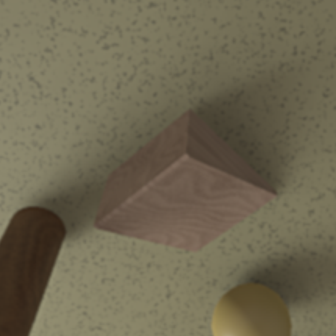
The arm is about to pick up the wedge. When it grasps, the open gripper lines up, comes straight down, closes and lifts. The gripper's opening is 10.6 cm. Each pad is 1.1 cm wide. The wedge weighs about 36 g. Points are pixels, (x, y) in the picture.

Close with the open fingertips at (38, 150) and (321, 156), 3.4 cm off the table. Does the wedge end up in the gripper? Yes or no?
No
